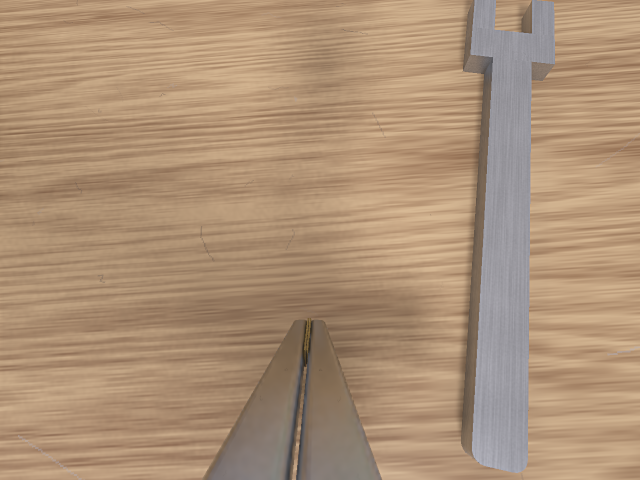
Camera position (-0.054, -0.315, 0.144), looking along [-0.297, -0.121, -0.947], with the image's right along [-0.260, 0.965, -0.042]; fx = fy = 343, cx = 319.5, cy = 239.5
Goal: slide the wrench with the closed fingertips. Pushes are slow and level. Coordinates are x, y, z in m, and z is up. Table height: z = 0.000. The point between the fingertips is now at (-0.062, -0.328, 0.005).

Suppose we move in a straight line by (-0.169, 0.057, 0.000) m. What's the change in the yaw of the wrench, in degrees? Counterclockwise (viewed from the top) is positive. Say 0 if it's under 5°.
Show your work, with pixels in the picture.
The push goes from (309, 326) to (501, 33).
In the picture, it goes mostly up.
The center of mass is at (503, 166).
The push's line passes left of the center of mass.
Pushing up, left of the center of mass, turns it clockwise.
Answer: -9
